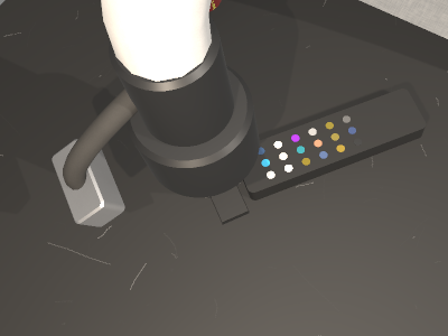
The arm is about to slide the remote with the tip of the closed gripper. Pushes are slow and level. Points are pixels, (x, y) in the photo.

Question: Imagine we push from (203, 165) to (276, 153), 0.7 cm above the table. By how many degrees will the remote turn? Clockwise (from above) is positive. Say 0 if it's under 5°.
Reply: 0
